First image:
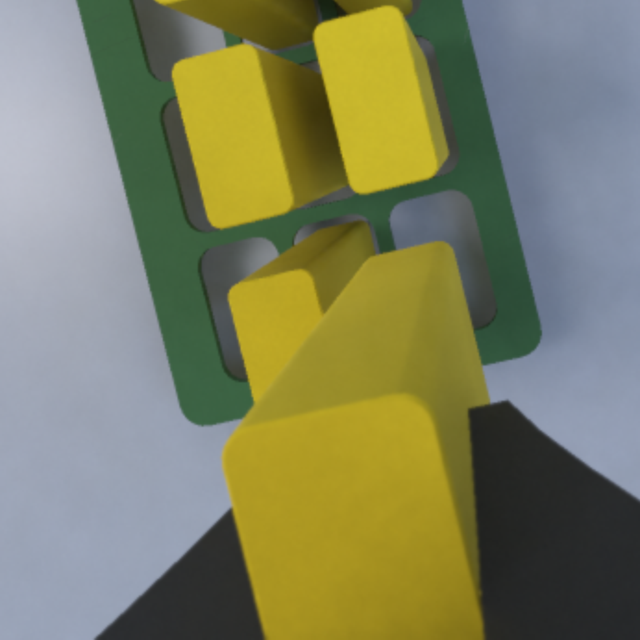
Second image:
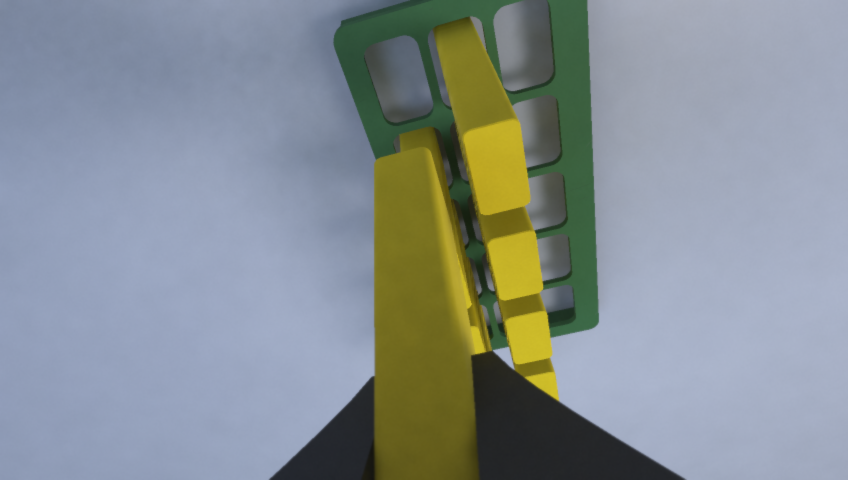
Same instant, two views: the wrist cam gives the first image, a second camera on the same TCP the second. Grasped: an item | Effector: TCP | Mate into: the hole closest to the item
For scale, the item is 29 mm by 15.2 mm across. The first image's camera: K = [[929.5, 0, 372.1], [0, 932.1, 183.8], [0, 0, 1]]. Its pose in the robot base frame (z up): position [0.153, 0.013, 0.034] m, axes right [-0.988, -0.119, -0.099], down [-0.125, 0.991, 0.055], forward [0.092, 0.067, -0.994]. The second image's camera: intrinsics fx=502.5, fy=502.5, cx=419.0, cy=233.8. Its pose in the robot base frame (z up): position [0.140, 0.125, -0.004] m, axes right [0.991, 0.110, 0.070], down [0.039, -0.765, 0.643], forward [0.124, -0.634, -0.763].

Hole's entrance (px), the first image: (442, 265)
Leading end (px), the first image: (426, 335)
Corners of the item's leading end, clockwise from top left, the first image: (359, 258), (450, 237), (493, 411), (402, 430)
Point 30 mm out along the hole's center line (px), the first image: (439, 285)
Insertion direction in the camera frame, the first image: [0.10, -0.06, 0.99]
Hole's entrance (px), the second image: (400, 83)
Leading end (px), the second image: (414, 196)
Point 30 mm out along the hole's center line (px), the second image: (403, 119)
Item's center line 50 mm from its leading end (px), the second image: (430, 344)
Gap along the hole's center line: 75.8 mm
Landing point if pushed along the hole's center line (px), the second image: (402, 81)
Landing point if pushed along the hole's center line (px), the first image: (439, 267)
